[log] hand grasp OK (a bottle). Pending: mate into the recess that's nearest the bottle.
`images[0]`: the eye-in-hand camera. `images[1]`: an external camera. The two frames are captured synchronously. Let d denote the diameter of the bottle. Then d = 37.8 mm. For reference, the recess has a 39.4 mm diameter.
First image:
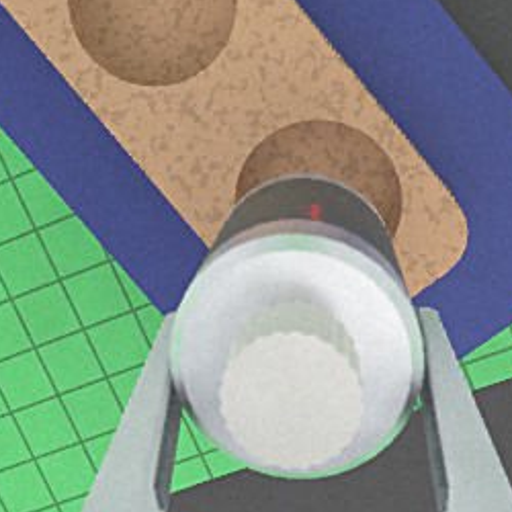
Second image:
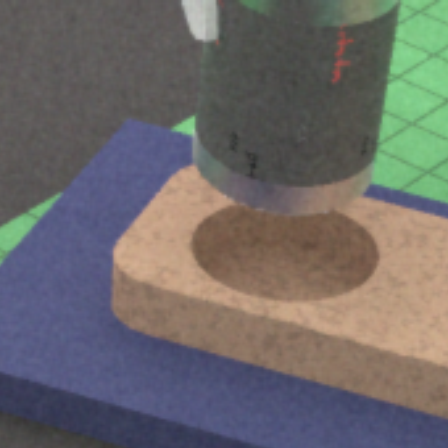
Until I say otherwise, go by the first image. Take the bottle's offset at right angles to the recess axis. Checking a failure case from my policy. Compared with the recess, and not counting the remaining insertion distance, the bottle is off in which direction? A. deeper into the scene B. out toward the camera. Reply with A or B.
A
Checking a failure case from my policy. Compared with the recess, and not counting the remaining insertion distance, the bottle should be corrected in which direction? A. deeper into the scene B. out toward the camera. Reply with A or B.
B
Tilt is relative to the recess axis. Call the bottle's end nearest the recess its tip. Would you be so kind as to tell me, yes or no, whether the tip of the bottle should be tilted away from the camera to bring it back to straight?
No
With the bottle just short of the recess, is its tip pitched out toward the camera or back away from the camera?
Back away from the camera
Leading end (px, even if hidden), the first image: (304, 256)
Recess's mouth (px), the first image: (317, 202)
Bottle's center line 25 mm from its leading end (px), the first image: (301, 292)
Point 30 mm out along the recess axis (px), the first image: (318, 243)
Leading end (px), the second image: (282, 168)
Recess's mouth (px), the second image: (285, 249)
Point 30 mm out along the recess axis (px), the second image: (295, 123)
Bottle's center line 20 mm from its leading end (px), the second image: (293, 86)
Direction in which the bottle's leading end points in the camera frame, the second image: [-0.15, 0.73, 0.67]
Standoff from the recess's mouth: 14.2 mm
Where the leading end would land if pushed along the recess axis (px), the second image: (277, 226)
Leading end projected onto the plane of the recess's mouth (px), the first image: (305, 235)
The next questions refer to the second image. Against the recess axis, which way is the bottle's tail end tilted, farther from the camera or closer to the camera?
Closer
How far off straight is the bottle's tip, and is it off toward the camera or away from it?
3°, away from the camera
